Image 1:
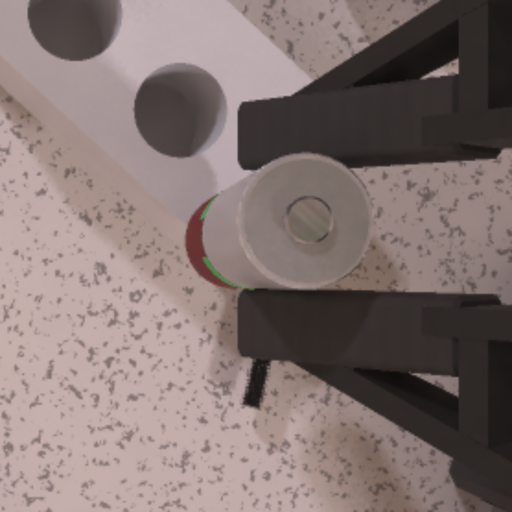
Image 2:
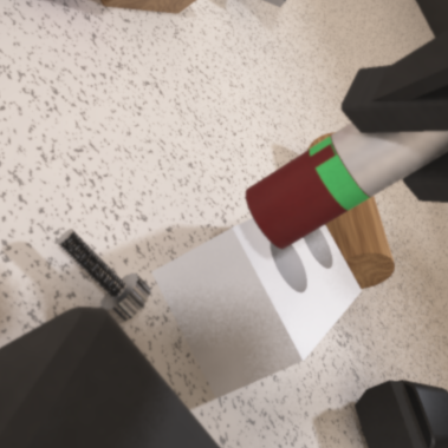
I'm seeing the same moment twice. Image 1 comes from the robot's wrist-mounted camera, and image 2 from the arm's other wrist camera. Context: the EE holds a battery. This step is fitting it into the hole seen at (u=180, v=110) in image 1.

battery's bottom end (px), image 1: [232, 240]
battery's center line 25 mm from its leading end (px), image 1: [262, 232]
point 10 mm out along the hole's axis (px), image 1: [195, 101]
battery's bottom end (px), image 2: [264, 219]
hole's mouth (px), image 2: [288, 262]
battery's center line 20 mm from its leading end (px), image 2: [348, 167]
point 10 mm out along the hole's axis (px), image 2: [325, 243]
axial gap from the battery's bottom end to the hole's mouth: 8 mm
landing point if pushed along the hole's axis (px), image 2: [234, 235]
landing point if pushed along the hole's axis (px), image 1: [219, 241]
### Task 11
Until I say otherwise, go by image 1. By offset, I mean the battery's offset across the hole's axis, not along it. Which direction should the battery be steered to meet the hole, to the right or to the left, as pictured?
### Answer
It should be steered to the left.
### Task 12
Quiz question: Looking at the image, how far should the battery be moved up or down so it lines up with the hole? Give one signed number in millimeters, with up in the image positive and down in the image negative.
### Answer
+20 mm
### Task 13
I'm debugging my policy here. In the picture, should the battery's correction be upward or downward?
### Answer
Upward
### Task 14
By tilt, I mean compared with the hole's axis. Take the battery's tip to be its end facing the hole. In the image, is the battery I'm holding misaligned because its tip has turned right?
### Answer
Yes
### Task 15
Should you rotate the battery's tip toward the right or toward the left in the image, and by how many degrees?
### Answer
Toward the left, 7°
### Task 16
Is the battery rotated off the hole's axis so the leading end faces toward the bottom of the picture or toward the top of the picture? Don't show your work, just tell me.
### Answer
down
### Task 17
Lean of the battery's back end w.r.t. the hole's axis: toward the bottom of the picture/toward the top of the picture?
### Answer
up
